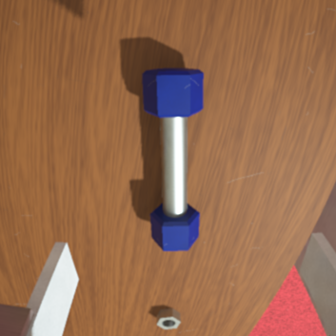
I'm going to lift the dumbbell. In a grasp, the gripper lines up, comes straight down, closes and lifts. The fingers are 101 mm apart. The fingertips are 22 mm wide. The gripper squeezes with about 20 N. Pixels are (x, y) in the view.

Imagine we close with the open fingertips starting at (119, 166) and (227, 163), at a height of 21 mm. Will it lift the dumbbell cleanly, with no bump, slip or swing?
Yes.
